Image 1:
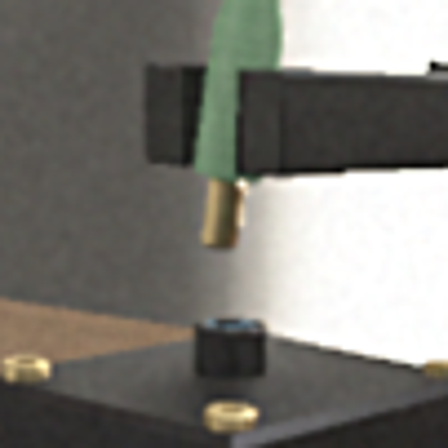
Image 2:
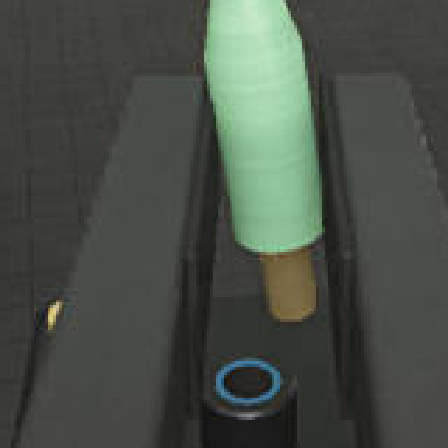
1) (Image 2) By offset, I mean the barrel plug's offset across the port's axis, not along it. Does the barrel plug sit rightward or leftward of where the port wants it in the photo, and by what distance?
Rightward, 5 mm

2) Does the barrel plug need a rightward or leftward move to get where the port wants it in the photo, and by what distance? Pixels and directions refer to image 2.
Leftward, 5 mm

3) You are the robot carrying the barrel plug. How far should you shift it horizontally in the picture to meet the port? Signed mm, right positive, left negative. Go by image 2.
-5 mm

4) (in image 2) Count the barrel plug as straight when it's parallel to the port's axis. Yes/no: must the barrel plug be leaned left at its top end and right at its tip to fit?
no

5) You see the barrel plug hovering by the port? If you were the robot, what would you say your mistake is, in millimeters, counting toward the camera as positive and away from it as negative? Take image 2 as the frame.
+2 mm

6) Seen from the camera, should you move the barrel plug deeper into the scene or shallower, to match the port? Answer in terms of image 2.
Deeper

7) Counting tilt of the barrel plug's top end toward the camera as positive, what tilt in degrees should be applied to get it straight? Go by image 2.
-3°

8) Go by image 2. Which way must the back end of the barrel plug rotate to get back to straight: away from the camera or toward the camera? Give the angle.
Away from the camera, 3°

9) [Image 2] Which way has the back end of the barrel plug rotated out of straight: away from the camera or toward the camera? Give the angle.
Toward the camera, 3°
